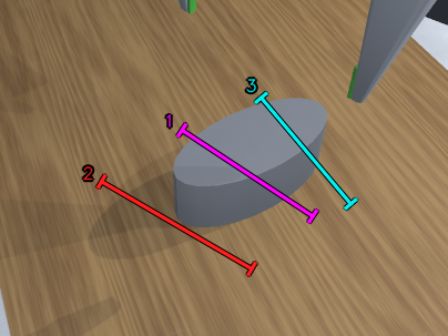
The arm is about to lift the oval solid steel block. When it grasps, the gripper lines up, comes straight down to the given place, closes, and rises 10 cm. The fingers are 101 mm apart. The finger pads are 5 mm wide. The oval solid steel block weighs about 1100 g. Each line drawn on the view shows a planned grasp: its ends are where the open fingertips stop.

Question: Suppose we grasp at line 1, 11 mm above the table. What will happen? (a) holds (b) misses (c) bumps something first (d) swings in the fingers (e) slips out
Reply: a
